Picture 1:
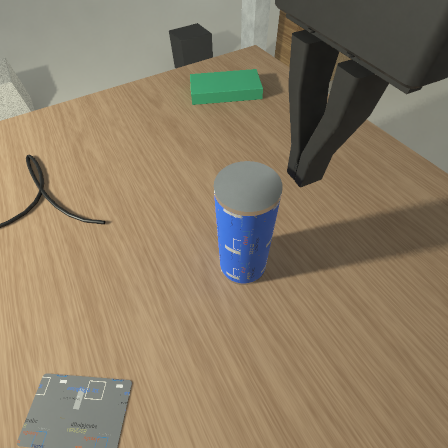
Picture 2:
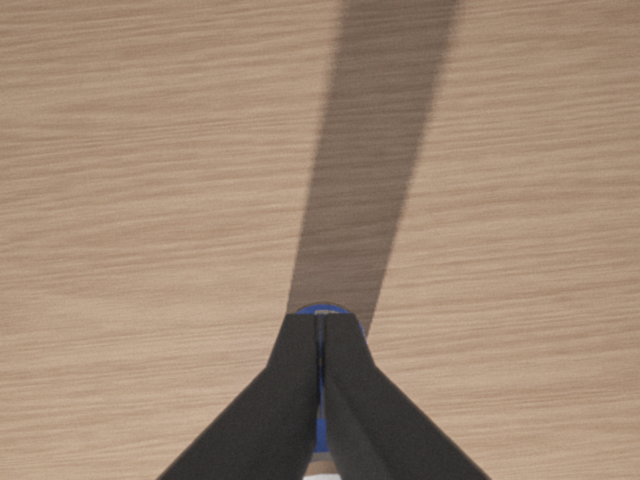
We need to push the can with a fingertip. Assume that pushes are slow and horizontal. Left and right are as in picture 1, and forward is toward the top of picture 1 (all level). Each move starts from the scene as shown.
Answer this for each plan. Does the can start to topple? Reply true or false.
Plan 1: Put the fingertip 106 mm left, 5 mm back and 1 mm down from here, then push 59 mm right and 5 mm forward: true
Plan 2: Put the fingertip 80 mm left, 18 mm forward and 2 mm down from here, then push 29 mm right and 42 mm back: true
